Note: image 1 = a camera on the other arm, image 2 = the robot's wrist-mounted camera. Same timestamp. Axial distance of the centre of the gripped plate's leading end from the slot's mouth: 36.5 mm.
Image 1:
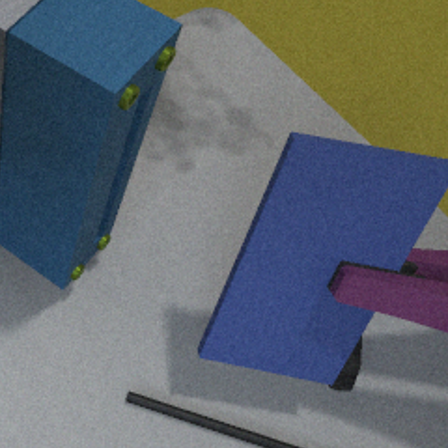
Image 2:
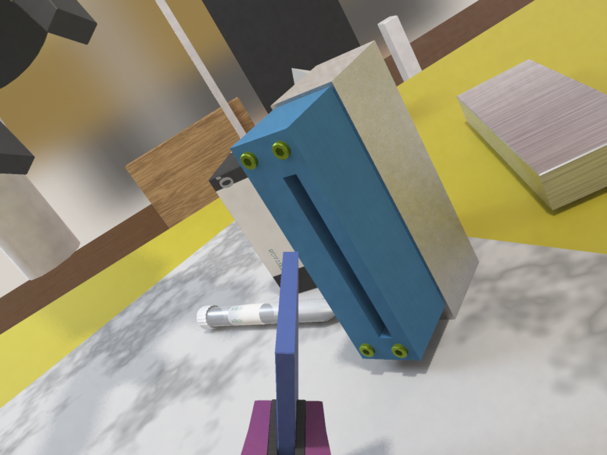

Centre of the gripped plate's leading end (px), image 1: (240, 254)
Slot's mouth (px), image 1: (118, 176)
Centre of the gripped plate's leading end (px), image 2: (291, 350)
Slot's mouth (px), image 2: (341, 262)
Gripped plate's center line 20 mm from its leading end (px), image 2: (289, 406)
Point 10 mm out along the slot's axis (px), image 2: (327, 283)
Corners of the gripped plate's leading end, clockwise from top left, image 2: (283, 251), (298, 251), (298, 429), (286, 429)
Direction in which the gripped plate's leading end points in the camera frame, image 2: [0.01, -0.51, 0.86]
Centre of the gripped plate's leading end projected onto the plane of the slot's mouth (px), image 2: (346, 267)
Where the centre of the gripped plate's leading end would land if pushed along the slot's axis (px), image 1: (119, 178)

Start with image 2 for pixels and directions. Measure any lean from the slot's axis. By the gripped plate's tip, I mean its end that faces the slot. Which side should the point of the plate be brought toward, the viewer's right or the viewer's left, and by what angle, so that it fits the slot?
The viewer's right, 20.9°

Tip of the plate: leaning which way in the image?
Left

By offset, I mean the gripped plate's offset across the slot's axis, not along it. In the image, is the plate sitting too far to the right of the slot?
Yes

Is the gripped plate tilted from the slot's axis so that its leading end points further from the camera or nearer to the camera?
Further

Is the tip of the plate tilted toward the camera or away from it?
away

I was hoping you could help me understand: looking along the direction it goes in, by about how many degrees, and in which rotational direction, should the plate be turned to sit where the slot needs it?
30.4° counterclockwise
